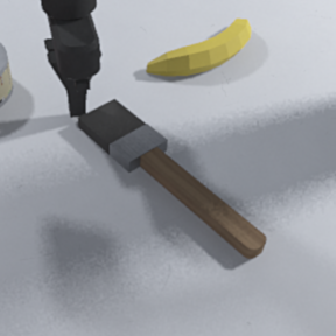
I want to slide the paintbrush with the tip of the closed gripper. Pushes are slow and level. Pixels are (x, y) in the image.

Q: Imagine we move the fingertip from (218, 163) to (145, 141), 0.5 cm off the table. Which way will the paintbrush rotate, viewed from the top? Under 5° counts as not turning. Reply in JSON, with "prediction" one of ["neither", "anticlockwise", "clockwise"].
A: {"prediction": "anticlockwise"}
